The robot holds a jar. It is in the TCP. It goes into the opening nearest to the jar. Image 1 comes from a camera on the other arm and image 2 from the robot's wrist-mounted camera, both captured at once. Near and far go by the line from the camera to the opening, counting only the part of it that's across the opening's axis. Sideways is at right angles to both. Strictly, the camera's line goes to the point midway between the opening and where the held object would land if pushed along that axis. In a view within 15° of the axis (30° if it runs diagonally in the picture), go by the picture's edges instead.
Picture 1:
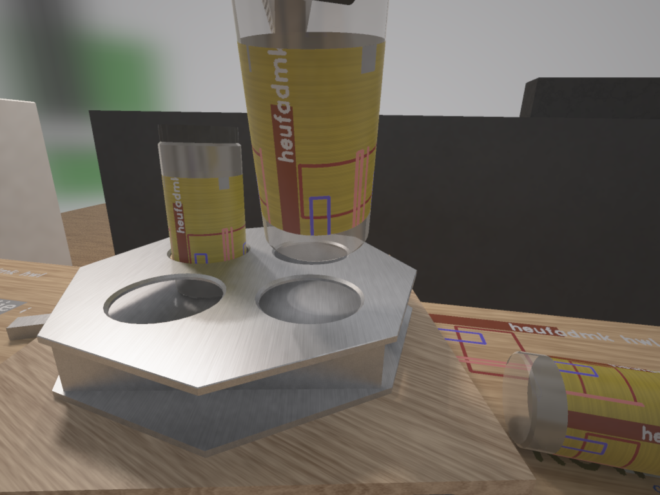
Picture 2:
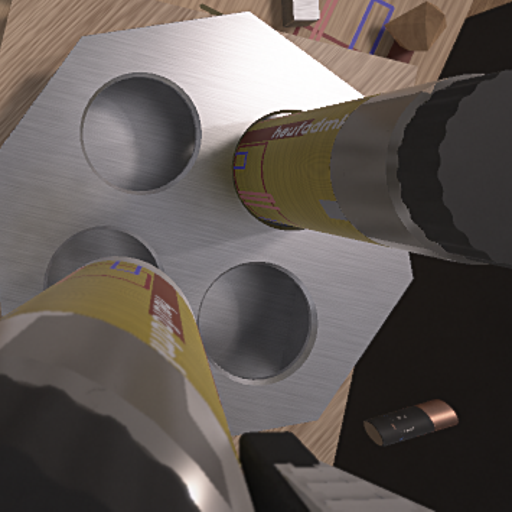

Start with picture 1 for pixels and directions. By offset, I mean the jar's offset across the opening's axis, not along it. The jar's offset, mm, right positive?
3.5 mm
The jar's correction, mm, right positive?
-3.5 mm
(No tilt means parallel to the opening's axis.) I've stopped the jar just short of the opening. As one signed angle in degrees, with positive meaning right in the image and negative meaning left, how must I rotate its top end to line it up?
2°
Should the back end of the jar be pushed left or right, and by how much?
Right, 2°
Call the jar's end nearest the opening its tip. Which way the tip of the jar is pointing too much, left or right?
It points too much to the right.
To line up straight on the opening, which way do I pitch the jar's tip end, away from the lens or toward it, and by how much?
Toward the lens, 19°
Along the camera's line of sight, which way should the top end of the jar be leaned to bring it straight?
Away from the camera
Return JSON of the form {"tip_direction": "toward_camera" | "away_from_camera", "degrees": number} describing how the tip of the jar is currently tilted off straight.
{"tip_direction": "away_from_camera", "degrees": 19}
